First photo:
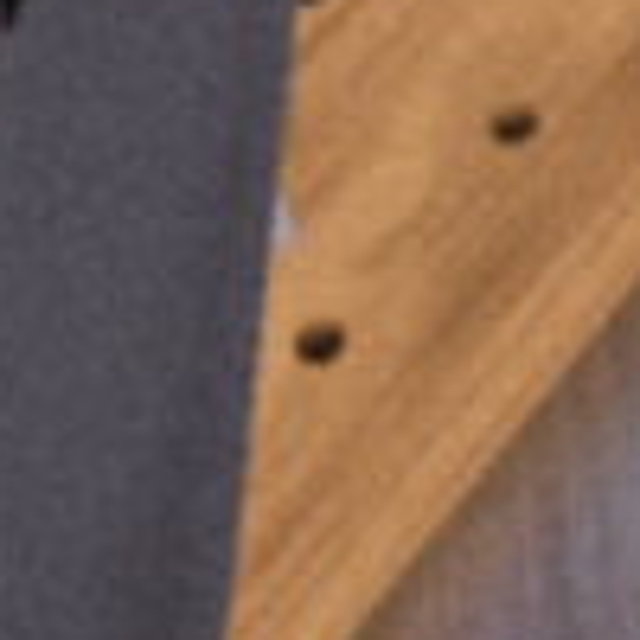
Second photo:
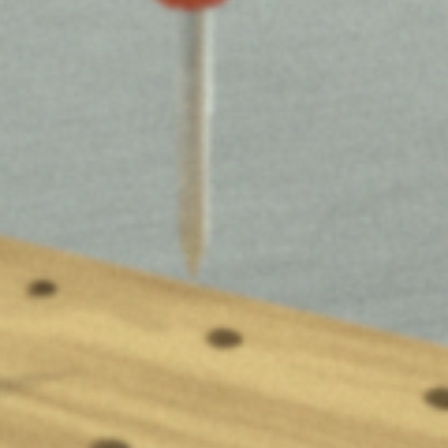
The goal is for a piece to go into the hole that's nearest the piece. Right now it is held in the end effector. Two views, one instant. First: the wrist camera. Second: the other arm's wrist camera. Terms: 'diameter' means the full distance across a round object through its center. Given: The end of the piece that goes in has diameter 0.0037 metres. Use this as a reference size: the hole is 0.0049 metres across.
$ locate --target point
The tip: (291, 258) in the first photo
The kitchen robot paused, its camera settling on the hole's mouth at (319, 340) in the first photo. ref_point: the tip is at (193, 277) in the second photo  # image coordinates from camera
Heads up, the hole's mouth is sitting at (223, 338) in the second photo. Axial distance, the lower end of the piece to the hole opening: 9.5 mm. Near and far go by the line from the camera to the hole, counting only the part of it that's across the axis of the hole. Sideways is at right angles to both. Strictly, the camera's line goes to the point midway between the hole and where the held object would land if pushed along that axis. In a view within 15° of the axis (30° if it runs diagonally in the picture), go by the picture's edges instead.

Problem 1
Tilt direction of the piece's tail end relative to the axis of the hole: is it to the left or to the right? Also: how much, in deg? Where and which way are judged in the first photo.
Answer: Hard to tell from this view: somewhere between 6° left and 28° right. A closer look or another angle would help.
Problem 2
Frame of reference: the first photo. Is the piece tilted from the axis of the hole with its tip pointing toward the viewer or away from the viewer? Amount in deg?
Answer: Hard to tell from this view: somewhere between 27° toward and 6° away. I'd look again from closer, or from another side.
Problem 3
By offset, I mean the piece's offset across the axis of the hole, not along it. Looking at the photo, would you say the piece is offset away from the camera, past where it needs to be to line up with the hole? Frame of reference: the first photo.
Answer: Yes
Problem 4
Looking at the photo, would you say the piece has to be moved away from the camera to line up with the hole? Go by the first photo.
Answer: No
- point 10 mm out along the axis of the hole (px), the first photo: (297, 295)
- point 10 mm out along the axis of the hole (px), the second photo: (223, 267)
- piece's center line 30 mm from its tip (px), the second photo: (192, 36)
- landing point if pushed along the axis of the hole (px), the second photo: (193, 345)
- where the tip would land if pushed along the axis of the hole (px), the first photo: (312, 301)
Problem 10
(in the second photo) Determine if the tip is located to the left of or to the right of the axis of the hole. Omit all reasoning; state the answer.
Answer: left
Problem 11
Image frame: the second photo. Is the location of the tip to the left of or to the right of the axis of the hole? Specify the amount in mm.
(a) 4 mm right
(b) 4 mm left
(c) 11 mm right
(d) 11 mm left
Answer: b
